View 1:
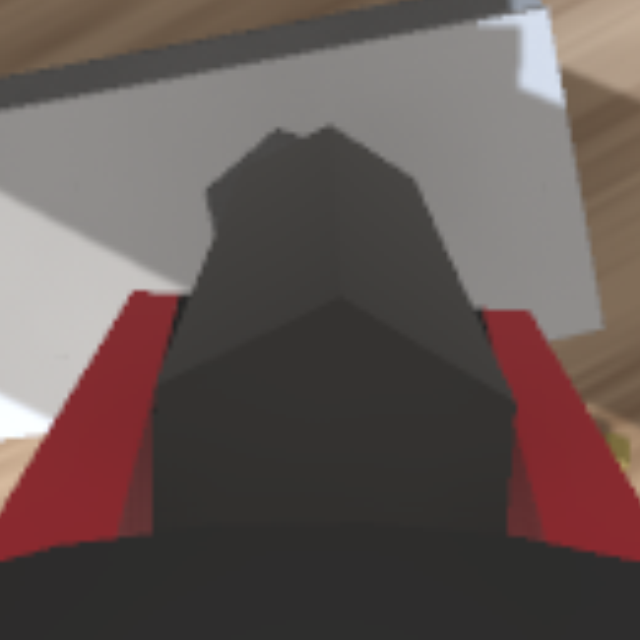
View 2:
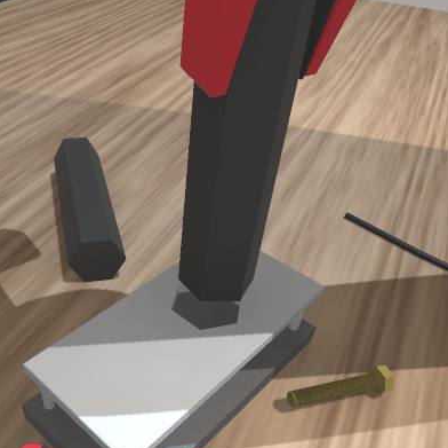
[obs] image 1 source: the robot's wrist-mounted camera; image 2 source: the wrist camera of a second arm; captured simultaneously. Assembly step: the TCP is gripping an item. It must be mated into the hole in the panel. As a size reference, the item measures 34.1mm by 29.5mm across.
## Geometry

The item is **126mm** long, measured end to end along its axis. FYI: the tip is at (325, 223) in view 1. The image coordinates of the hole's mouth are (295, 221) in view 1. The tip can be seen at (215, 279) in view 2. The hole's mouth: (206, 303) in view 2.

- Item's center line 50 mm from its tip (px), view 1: (326, 289)
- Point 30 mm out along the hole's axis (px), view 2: (216, 251)
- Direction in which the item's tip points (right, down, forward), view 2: [-0.01, 0.71, 0.71]
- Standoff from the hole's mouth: 11 mm
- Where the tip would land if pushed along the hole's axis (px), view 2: (212, 296)
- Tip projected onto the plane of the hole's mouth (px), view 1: (324, 210)
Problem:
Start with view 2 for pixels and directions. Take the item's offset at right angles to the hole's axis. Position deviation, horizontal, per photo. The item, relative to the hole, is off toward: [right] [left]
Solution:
Right
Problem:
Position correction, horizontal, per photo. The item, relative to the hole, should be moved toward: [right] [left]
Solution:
Left
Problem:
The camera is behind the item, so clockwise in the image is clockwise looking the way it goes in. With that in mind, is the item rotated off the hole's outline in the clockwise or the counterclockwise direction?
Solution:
It's rotated off in the clockwise direction.
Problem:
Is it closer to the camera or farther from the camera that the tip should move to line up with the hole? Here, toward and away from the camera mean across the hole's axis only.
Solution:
Closer
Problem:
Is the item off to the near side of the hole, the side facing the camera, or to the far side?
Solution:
far
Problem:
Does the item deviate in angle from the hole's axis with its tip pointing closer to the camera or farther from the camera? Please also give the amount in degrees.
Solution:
Closer, 1°
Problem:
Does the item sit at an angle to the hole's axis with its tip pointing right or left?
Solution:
Right
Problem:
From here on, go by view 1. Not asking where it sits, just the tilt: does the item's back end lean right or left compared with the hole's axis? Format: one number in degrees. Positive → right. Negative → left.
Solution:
0
